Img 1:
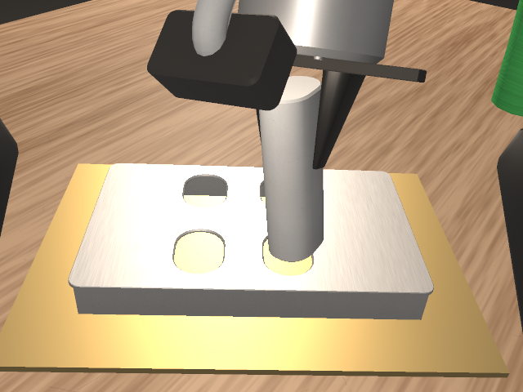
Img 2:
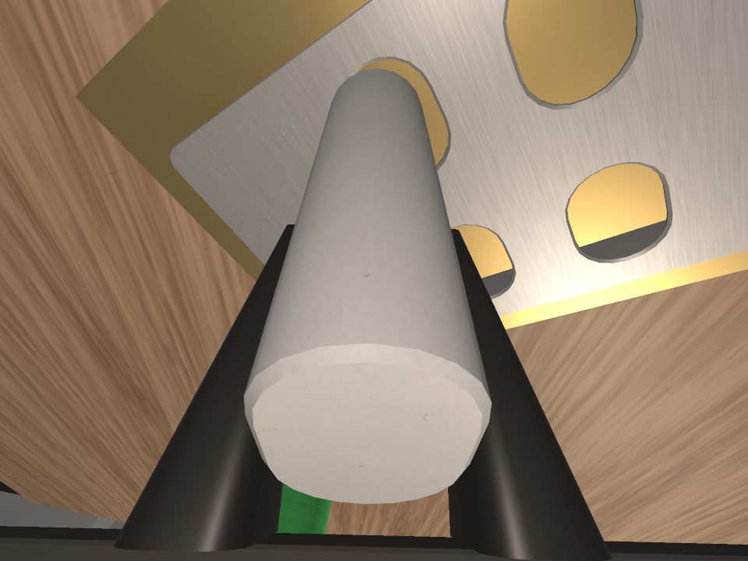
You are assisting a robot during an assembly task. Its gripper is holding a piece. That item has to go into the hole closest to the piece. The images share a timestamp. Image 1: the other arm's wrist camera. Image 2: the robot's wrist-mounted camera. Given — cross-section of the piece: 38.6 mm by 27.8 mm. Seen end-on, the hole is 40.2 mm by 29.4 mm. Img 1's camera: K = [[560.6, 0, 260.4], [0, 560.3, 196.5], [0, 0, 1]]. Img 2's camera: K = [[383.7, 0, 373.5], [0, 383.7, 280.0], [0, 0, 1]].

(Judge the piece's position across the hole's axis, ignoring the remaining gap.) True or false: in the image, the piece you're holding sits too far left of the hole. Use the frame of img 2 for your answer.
True
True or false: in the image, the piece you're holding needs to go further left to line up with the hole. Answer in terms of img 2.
False
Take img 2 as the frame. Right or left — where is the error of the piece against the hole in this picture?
Left
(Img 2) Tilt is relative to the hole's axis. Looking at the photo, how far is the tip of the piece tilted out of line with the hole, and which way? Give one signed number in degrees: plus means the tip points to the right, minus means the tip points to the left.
-7.4°
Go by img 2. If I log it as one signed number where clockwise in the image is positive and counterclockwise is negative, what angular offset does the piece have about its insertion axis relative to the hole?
32.8°
